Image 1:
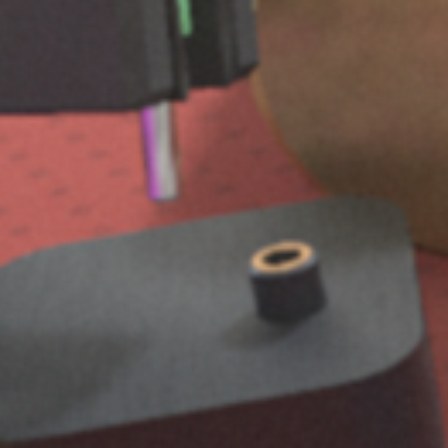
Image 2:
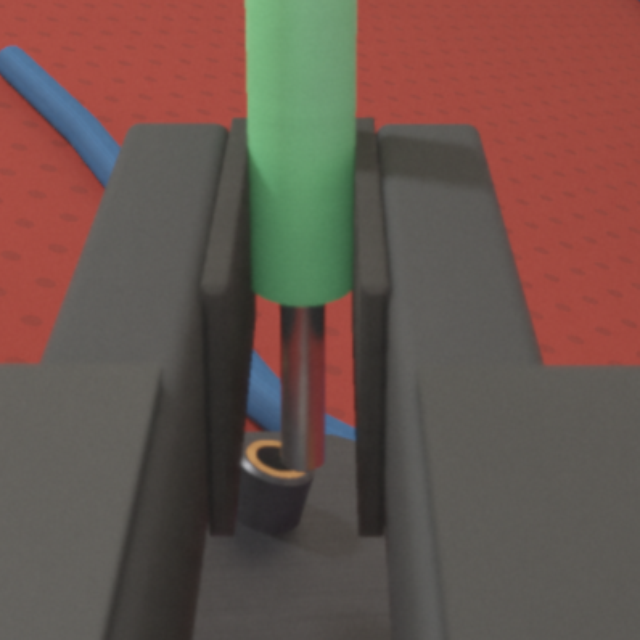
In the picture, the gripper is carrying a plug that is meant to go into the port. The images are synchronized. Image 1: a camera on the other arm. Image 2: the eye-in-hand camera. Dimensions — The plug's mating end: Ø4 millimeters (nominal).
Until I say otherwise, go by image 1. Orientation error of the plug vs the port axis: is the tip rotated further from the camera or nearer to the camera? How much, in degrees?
Nearer, 14°
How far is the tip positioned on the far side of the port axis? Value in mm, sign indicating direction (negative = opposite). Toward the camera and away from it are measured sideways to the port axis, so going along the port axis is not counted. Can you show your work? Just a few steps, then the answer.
Image 1: tip at (166, 200), port at (281, 257)
Image 2: tip at (303, 464), port at (277, 458)
Let g be the gap along the axis, d the offset away from image 1's camera, and s the offset to the right in image 1
s ≈ -10.9 mm
In image 1 it looks 8.5 mm out along the axis: 0.92 g + 0.4 d + 0.01 s = 8.5
In image 2 it looks 2.3 mm across the axis (right is positive): -0.81 d - 0.59 s = 2.3
Solving: g = 7.1 mm, d = 5.1 mm
Answer: 5.1
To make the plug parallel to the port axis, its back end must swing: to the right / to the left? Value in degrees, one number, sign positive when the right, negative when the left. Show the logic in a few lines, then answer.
Tip at (166, 200)
10 mm back along its center line: (156, 109)
If it were straight, that would be at (146, 115)
The difference has a component of 11.0 px to the right
At about 9.35 px/mm, that's 11.0 / 9.35 = 1.2 mm
Its back end leans asin(1.2 / 10) = 7° that way, so its tip points to the left
Answer: -7
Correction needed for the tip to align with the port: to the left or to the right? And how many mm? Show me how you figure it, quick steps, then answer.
Tip at (166, 200), port at (281, 257)
Gap along the axis ≈ 7.2 mm
Pushed straight in, it lands at (179, 260)
Its miss has a component of 100.1 px to the left
Scale that way ≈ 9.18 px/mm
Offset = 100.1 / 9.18 = 10.9 mm
Answer: Right, 10.9 mm
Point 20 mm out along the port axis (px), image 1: (245, 87)
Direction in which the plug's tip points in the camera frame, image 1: [0.07, 0.97, 0.23]
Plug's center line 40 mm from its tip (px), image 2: (301, 32)
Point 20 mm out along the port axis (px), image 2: (331, 281)
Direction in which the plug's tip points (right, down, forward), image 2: [0.00, 0.92, 0.38]
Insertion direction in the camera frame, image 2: [-0.26, 0.89, 0.36]
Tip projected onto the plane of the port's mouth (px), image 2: (282, 530)
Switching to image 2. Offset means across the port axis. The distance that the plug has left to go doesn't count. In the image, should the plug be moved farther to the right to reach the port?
No
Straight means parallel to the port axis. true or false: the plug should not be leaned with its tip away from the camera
true
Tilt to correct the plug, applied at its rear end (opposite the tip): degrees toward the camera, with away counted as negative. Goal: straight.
-3°
